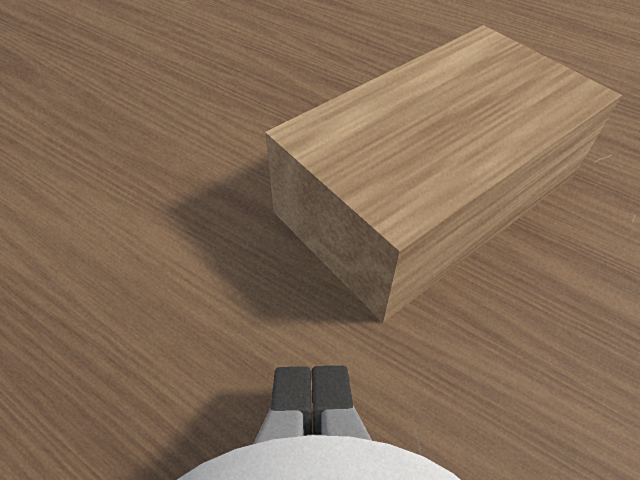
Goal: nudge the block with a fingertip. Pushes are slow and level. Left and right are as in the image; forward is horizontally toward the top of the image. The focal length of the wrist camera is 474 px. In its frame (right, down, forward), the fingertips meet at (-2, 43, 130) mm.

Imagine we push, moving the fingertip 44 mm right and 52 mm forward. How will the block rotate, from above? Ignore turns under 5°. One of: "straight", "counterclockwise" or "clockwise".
counterclockwise

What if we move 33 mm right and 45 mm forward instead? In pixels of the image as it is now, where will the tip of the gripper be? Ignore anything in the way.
(413, 264)

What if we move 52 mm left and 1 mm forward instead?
(123, 394)
